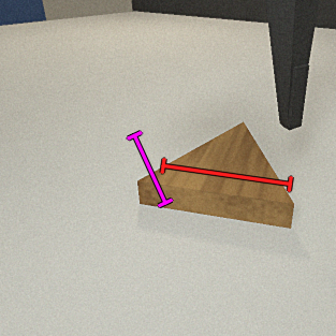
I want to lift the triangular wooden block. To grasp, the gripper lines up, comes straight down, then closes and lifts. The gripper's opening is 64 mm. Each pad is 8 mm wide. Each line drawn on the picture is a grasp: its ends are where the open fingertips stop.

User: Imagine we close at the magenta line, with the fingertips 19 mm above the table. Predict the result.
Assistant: The fingers miss it, and close on air.
